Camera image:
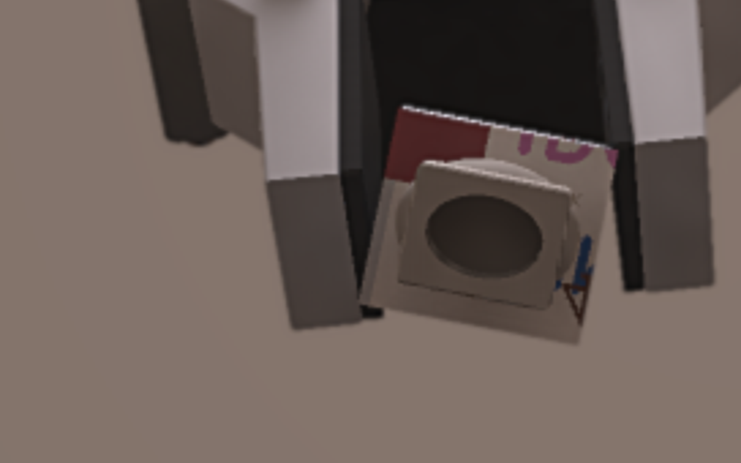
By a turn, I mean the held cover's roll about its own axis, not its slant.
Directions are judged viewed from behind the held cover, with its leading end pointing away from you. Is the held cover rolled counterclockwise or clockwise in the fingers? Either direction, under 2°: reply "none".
Counterclockwise
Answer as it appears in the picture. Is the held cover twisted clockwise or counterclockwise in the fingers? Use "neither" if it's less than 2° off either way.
Clockwise
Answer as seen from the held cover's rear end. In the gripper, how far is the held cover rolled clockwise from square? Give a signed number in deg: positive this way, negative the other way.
-17.0
